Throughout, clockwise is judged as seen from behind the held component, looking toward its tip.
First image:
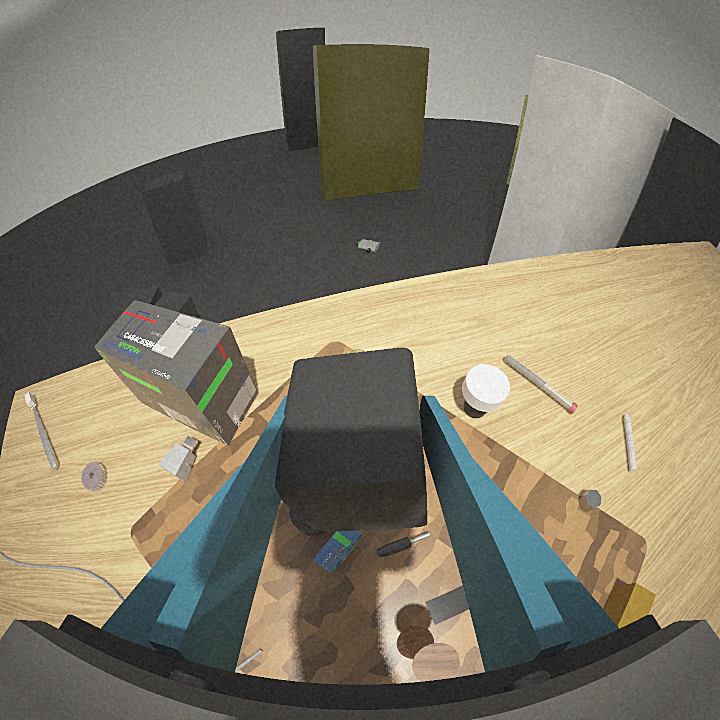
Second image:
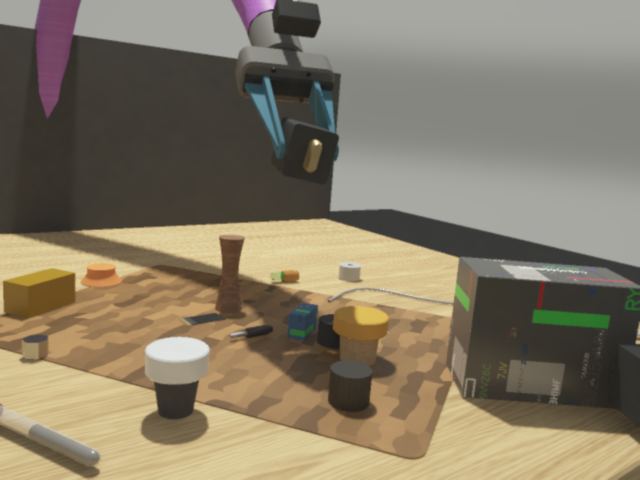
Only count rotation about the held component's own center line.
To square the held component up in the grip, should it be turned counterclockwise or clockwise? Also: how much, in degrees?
10° clockwise

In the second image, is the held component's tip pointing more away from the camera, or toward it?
Toward
